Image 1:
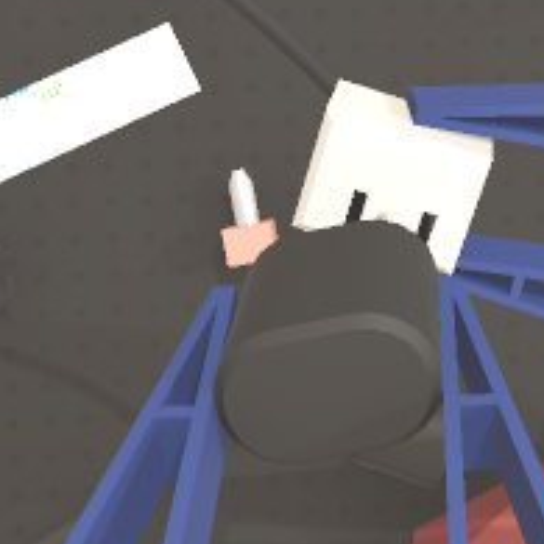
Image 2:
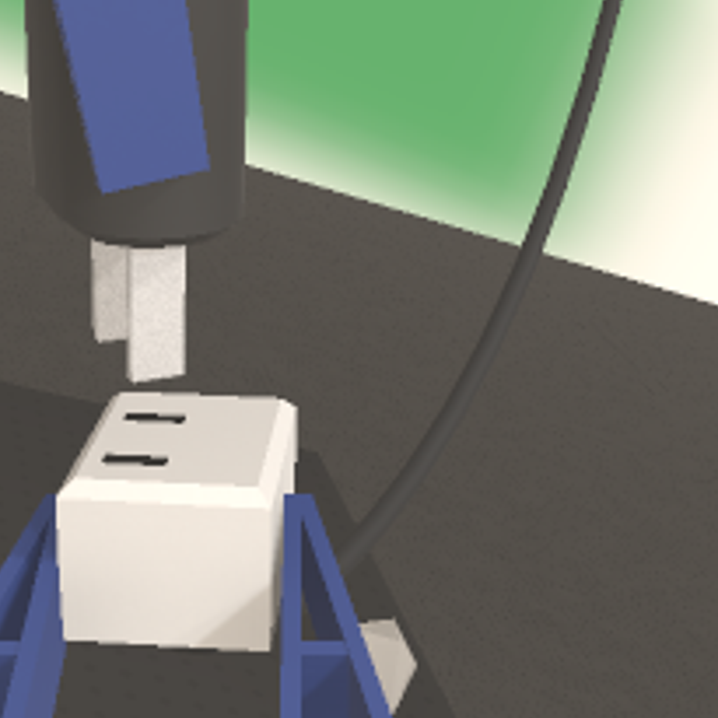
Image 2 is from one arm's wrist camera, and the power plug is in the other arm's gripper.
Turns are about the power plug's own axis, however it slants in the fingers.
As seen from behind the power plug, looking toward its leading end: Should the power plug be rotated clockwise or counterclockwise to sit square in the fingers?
clockwise

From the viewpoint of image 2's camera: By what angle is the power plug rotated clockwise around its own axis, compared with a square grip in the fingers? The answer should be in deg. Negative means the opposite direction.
-10

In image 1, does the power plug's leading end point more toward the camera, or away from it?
away

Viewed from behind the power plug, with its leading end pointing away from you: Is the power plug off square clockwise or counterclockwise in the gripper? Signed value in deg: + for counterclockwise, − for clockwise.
+10
